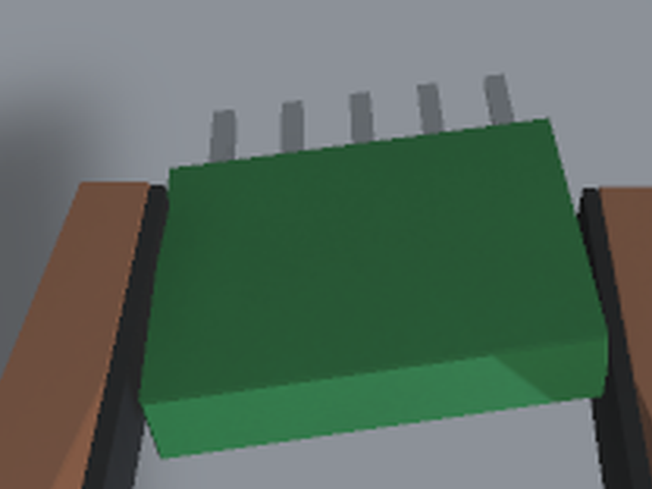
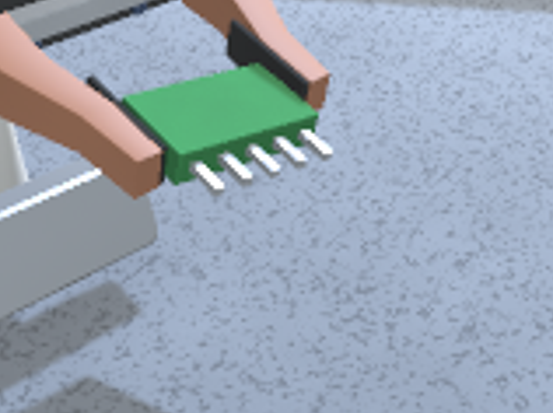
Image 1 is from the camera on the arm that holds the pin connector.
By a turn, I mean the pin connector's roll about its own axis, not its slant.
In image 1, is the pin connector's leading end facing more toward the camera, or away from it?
away

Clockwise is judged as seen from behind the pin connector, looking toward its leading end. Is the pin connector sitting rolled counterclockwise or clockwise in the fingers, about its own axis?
counterclockwise

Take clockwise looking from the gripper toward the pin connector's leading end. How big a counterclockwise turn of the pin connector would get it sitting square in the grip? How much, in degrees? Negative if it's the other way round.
-6.5

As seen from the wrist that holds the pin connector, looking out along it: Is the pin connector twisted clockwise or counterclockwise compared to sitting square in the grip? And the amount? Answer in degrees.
counterclockwise, 6.5°

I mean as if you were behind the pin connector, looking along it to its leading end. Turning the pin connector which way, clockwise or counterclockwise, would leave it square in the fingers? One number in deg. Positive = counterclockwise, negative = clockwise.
-6.5
